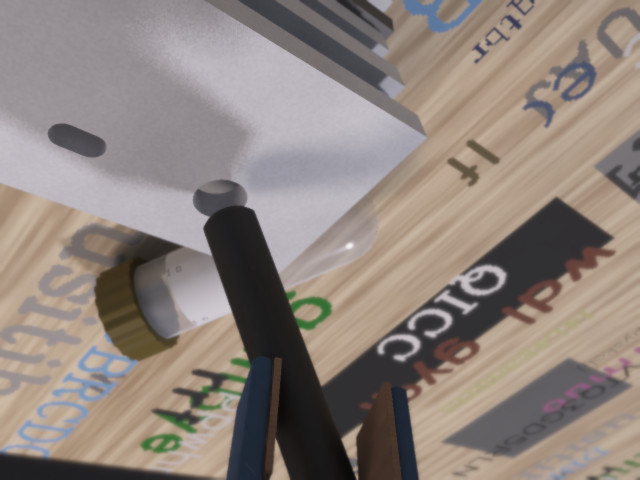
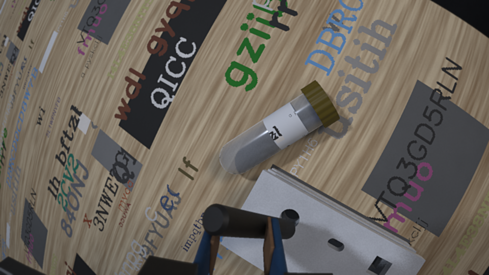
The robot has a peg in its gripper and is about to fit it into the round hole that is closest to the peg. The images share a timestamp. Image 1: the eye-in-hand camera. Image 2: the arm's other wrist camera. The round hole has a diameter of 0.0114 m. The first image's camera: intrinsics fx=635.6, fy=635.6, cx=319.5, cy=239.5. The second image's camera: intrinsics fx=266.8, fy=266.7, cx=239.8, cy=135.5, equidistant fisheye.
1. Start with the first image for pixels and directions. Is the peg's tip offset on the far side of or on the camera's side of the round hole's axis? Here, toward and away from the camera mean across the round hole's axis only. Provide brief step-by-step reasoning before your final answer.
The first image: leading end at (227, 215), round hole at (220, 199)
The second image: leading end at (286, 229), round hole at (289, 218)
Let g be the gap along the axis, d the offset away from the first image's camera, and s the offset to the right in the first image
s ≈ 1.0 mm
In the first image it looks 3.4 mm out along the axis: 0.72 g + 0.7 d = 3.4
In the second image it looks 5.7 mm out along the axis: 0.24 g - 0.81 d + 0.53 s = 5.7
Solving: g = 8.5 mm, d = -3.9 mm
Answer: camera's side
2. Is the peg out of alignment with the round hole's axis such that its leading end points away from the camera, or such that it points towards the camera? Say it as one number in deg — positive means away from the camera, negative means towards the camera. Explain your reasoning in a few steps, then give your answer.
If it were straight, the peg would be seen about 47° from end-on
It's seen about 66° from end-on
Its rear end leans 66 - 47 = 19° away from the camera, so its leading end points towards the camera
Answer: -19
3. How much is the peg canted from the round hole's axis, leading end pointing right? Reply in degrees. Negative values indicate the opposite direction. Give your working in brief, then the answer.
Leading end at (227, 215)
30 mm back along its center line: (279, 359)
If it were straight, that would be at (243, 347)
The difference has a component of 36.3 px right
At about 5.79 px/mm, that's 36.3 / 5.79 = 6.3 mm
Its rear end leans asin(6.3 / 30) = 12° that way, so its leading end points left
Answer: -12
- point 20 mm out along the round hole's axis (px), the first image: (228, 274)
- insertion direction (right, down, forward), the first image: [-0.18, -0.76, 0.63]
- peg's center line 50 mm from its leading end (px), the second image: (238, 223)
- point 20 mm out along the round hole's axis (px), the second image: (285, 227)
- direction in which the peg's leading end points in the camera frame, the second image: [0.51, 0.35, 0.79]
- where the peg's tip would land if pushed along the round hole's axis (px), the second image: (288, 225)
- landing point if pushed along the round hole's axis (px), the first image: (223, 185)
